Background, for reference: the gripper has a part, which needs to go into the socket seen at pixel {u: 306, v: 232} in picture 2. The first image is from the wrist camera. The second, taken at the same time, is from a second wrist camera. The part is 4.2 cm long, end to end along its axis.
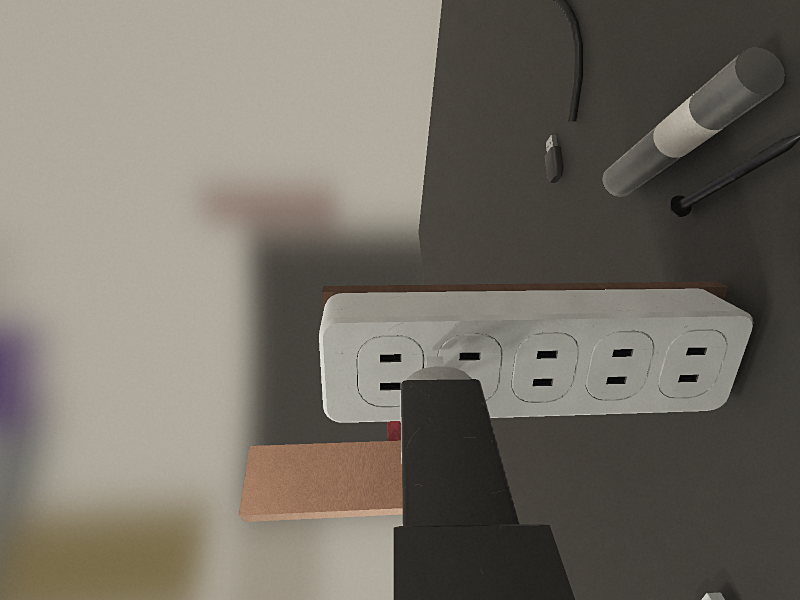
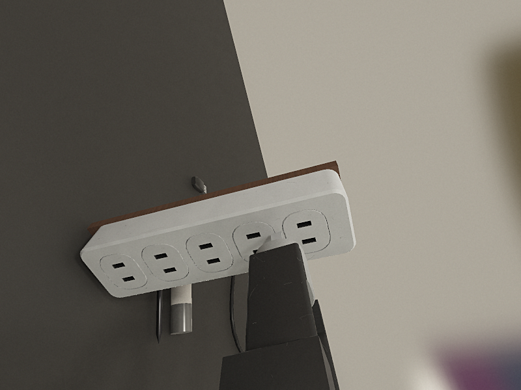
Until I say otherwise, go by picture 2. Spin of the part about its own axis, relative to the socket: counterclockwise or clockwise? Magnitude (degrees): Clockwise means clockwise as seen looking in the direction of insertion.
counterclockwise, 2 degrees
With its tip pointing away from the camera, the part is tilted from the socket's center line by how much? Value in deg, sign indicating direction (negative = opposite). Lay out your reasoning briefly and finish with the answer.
Tip at (279, 241)
10 mm back along its center line: (280, 252)
If it were straight, that would be at (279, 253)
The difference has a component of 1.0 px toward the camera
At about 1.34 px/mm, that's 1.0 / 1.34 = 0.7 mm
Its rear end leans asin(0.7 / 10) = 4° that way, so its tip points away from the camera
=> 4
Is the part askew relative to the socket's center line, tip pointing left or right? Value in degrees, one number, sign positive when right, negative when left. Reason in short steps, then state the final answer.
Tip at (279, 241)
10 mm back along its center line: (280, 252)
If it were straight, that would be at (279, 253)
The difference has a component of 0.9 px right
At about 1.78 px/mm, that's 0.9 / 1.78 = 0.5 mm
Its rear end leans asin(0.5 / 10) = 3° that way, so its tip points left
=> -3
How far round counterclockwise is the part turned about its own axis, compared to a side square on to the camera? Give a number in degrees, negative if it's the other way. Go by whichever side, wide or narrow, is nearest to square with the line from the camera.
12
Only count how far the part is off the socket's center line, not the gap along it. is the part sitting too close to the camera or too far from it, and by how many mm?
too far from the camera, 3.8 mm
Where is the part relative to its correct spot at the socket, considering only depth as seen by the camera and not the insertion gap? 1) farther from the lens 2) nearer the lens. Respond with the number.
1
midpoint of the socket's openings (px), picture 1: (390, 372)
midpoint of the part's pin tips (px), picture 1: (434, 371)
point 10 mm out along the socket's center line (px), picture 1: (391, 387)
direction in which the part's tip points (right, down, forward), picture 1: [-0.01, -0.44, 0.90]
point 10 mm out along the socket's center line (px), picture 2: (308, 244)
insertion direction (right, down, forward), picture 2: [0.03, -0.52, 0.86]
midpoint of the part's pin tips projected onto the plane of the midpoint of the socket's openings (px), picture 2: (279, 240)
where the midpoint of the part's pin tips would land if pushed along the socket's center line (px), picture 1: (433, 369)
